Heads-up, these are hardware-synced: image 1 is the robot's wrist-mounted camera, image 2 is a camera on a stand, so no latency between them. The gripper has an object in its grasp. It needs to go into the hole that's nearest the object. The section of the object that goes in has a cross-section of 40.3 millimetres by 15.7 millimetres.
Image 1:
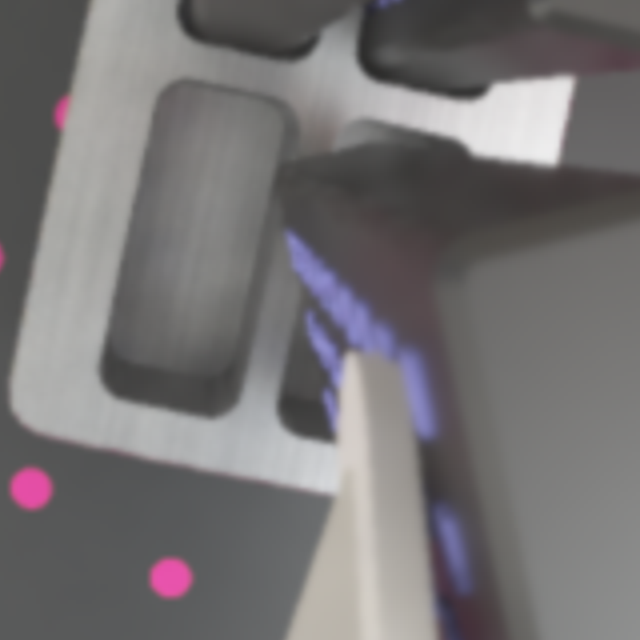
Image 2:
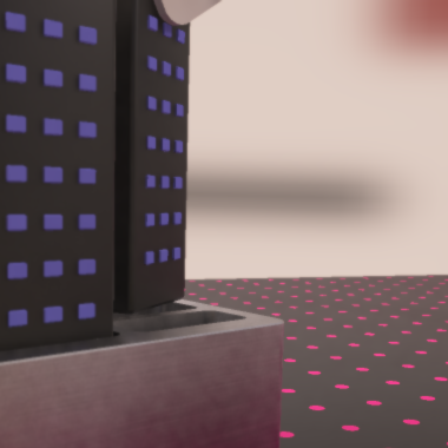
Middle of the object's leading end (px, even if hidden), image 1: (362,298)
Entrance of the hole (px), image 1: (376,288)
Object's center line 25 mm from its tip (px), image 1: (387,323)
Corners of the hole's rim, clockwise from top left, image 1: (341,111), (482,143), (410,460), (269,432)
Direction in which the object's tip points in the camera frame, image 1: [-0.04, -0.03, 1.00]
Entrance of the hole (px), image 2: (133,309)
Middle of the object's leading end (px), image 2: (140,304)
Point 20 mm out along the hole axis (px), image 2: (134,250)
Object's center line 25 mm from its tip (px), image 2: (141,230)
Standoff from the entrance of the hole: 0.18 cm
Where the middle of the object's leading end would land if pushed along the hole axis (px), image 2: (140,310)
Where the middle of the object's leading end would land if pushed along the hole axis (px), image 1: (360,296)
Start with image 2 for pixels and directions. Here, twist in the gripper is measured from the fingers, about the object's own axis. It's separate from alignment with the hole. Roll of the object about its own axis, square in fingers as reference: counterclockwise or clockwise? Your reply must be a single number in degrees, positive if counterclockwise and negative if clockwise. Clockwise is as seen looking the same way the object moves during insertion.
13
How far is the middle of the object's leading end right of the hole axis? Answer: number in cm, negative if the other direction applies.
0.23
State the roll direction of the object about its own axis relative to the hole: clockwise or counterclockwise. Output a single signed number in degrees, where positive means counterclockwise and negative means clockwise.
26
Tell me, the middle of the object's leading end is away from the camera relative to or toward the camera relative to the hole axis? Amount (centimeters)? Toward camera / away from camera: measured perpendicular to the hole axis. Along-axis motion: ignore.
0.06 cm toward
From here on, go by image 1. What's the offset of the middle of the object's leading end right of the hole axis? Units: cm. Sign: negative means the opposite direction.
-0.22
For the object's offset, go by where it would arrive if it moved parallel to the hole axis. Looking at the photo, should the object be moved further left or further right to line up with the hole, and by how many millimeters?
Further right, 2.2 mm
